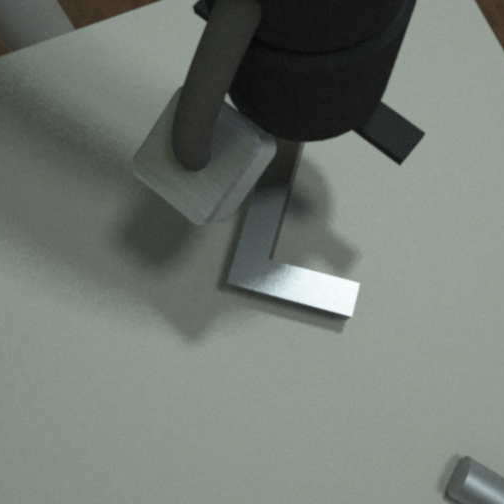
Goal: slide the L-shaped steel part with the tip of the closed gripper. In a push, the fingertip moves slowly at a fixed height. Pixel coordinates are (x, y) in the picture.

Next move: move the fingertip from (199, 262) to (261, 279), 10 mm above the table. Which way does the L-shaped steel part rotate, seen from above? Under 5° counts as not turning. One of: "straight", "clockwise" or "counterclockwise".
counterclockwise
